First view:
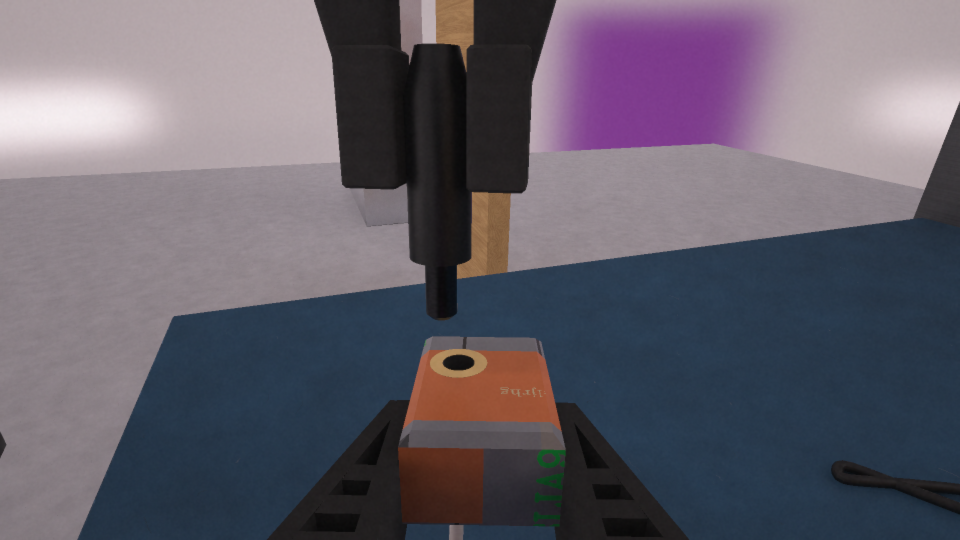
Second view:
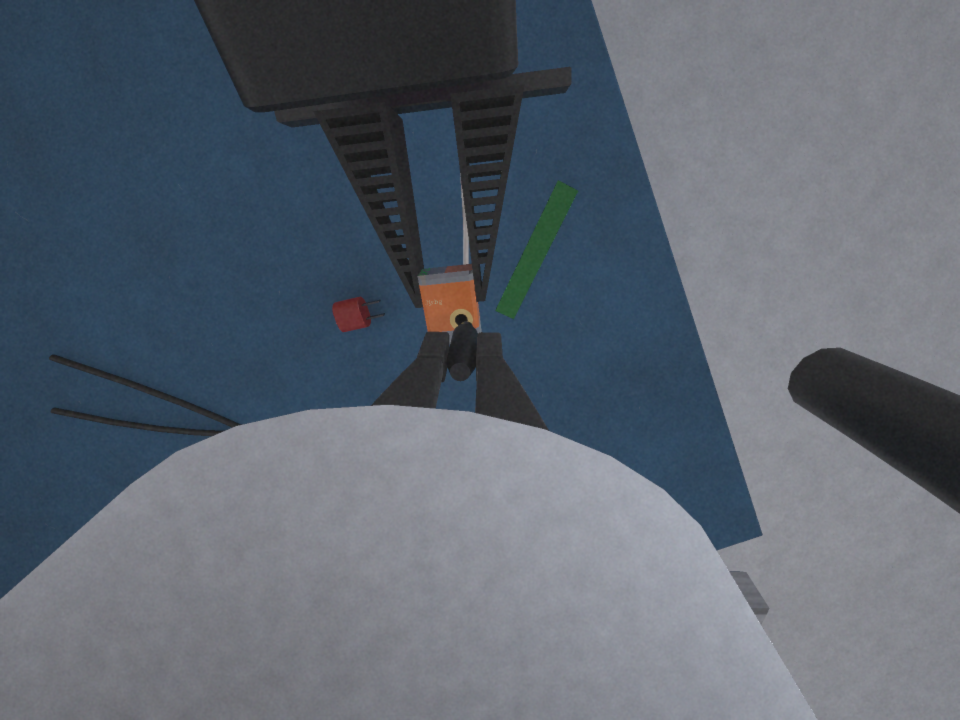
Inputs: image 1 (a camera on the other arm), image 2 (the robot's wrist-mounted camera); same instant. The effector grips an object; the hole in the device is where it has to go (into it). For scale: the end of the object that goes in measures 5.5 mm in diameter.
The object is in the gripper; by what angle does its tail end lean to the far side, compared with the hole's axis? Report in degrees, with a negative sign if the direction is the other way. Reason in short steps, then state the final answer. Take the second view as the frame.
Tip at [466, 326]
30 mm back along its center line: [462, 355]
If it were straight, that would be at [462, 355]
The difference has a component of 0.0 px to the near side
At about 2.49 px/mm, that's 0.0 / 2.49 = 0.0 mm
Its tail end leans asin(0.0 / 30) = 0° that way
Answer: 0

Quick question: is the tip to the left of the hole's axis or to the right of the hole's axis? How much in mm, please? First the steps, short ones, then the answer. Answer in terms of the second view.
Tip at [466, 326], hole at [461, 319]
Gap along the axis ≈ 9.3 mm
Pushed straight in, it lands at [467, 319]
Its miss has a component of 6.3 px right
Scale that way ≈ 2.21 px/mm
Offset = 6.3 / 2.21 = 2.9 mm
Answer: right, 2.9 mm

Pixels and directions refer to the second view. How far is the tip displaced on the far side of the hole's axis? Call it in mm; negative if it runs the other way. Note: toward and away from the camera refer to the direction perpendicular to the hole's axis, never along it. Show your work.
The second view: tip at [466, 326], hole at [461, 319]
The first view: tip at [441, 316], hole at [458, 362]
Let g be the gap along the axis, d the offset away from the second view's camera, and s the offset to the right in the second view
s ≈ 2.8 mm
In the second view it looks 2.3 mm out along the axis: 0.34 g + 0.94 d - 0.02 s = 2.3
In the first view it looks 8.2 mm out along the axis: 0.87 g + 0.46 d + 0.17 s = 8.2
Solving: g = 9.3 mm, d = -0.9 mm
Answer: -0.9
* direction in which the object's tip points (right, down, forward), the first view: [-0.01, 0.94, 0.34]
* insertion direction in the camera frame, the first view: [-0.01, 0.94, 0.34]
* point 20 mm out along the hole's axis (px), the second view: [458, 336]
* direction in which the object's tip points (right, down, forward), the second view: [0.00, -0.43, 0.90]
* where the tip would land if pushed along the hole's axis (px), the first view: [442, 362]

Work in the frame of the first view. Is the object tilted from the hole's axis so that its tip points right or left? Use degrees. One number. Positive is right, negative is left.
0

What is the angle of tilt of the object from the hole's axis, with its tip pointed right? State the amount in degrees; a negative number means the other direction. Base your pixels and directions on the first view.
0
